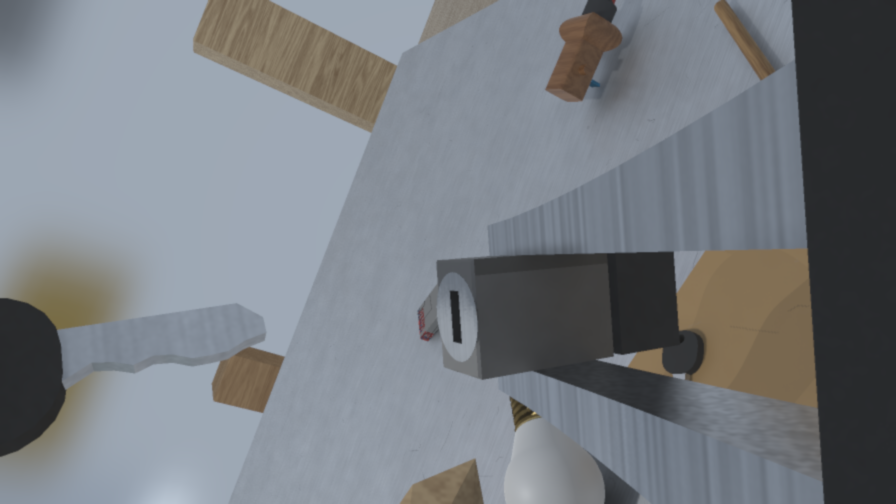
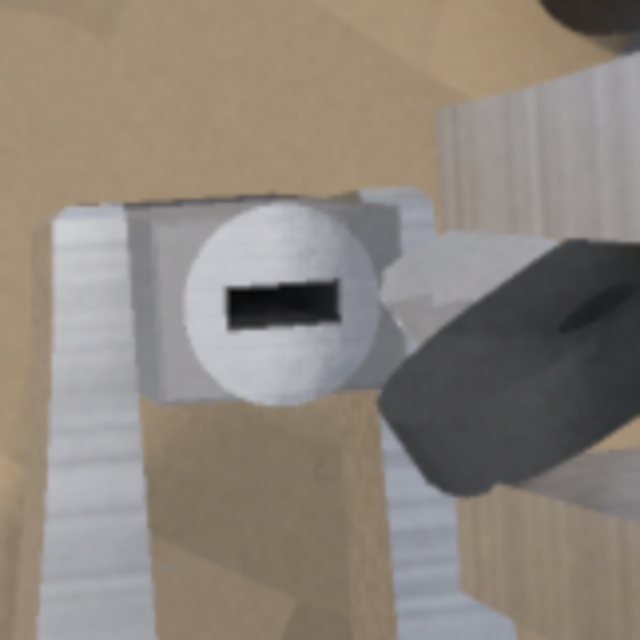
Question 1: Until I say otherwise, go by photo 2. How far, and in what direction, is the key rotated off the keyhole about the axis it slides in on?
31 degrees counterclockwise
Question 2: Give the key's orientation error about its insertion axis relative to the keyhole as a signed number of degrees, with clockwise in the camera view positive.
-31°
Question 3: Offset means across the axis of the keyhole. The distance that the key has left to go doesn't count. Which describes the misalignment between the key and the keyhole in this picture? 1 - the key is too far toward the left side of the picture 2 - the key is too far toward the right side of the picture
2
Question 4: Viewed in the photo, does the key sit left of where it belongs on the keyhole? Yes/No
No
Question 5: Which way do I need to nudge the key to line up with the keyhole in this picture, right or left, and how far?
Left, 1 mm
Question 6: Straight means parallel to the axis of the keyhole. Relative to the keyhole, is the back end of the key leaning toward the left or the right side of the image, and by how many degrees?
Toward the left side, 3 degrees
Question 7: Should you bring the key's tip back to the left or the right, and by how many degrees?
The left, 3°
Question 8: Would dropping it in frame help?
Yes
